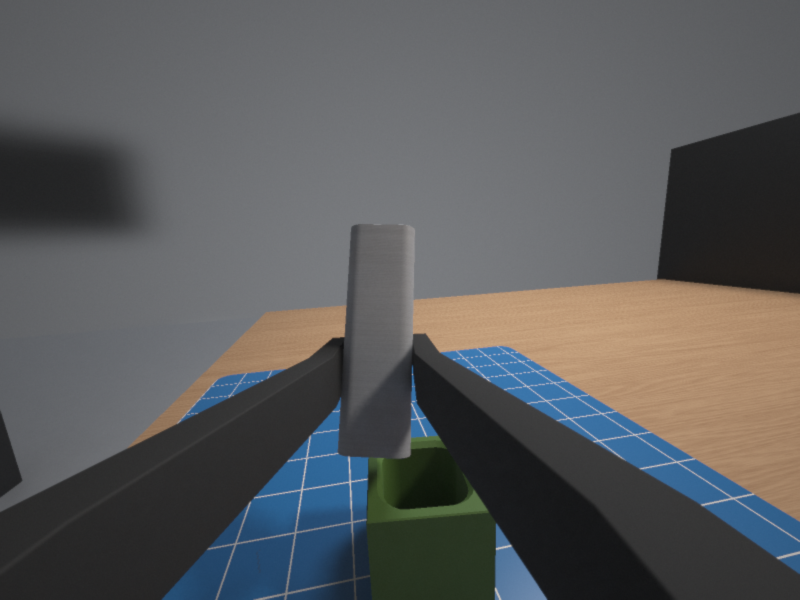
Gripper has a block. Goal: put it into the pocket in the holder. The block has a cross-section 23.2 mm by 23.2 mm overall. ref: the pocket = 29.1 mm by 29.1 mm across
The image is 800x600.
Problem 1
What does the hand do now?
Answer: Swing the block's upper end 4.7 degrees to the left and 21.7 degrees nearer to the camera, pivoting on its leading end. Roll it 4.2 degrees anticlockwise, as seen from its upper end. Shift the block 15.9 mm to the right and 4.7 mm further from the camera. Then push it straight in.
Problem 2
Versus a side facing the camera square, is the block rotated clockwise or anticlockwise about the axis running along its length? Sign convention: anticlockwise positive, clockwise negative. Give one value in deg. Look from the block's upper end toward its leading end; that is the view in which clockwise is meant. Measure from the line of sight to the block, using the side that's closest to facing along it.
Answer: -3.7
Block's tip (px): (375, 447)
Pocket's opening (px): (422, 469)
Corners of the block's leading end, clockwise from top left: (347, 438), (408, 440), (411, 459), (334, 456)
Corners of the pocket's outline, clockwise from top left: (381, 447), (452, 441), (474, 498), (383, 506)
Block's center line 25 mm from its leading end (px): (378, 372)
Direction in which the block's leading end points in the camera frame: [-0.03, 0.98, -0.19]
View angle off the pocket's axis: 50.8 degrees
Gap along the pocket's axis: 13.4 mm
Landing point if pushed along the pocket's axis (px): (377, 482)
